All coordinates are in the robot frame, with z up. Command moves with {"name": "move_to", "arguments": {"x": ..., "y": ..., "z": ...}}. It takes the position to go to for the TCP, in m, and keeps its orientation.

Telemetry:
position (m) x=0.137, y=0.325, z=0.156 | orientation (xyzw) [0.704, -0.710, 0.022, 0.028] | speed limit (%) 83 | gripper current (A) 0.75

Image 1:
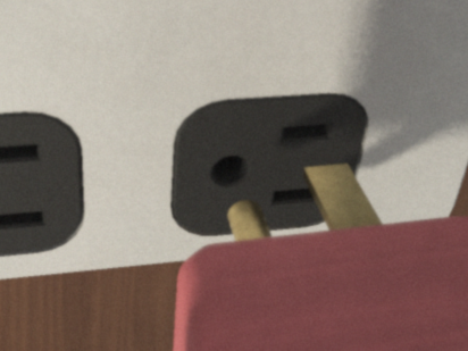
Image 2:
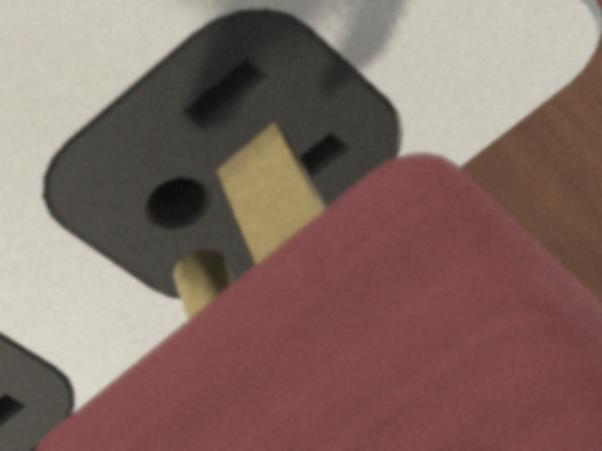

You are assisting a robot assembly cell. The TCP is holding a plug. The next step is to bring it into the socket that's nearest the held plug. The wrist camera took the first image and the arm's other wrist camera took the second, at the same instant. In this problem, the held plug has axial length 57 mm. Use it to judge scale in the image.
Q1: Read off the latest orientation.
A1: [0.704, -0.710, 0.022, 0.028]
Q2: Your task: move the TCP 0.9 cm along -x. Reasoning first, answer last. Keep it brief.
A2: Now at x=0.137, y=0.325, z=0.156
Move by x=-0.009, y=0.000, z=0.000
x: 0.137 - 0.009 = 0.128
y: 0.325 + 0.000 = 0.325
z: 0.156 + 0.000 = 0.156
=> {"name": "move_to", "arguments": {"x": 0.128, "y": 0.325, "z": 0.156}}
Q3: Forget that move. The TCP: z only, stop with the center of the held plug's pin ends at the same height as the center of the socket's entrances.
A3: {"name": "move_to", "arguments": {"x": 0.137, "y": 0.325, "z": 0.148}}
